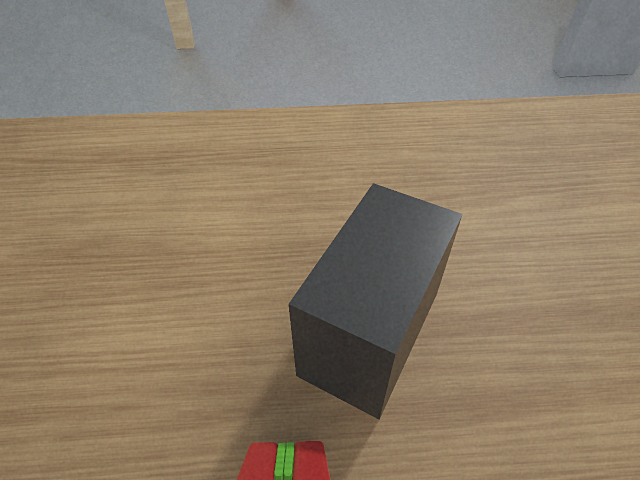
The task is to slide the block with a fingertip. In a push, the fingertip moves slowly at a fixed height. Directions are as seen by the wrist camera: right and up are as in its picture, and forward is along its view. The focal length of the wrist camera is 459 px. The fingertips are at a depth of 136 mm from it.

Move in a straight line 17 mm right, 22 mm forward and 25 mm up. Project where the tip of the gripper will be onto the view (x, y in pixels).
(341, 364)

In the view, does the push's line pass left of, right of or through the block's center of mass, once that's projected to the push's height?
Through it

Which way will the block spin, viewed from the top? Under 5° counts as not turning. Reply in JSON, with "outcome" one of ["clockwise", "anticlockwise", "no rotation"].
{"outcome": "no rotation"}

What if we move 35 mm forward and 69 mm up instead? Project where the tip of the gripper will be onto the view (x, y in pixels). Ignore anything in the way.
(293, 235)

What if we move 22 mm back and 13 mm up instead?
(281, 459)

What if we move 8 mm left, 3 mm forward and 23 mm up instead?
(262, 388)
